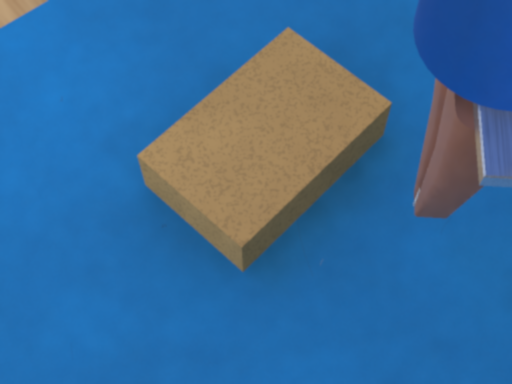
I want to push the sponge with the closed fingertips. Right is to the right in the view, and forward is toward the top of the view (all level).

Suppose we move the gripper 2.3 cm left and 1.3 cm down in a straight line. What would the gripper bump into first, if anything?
Nothing
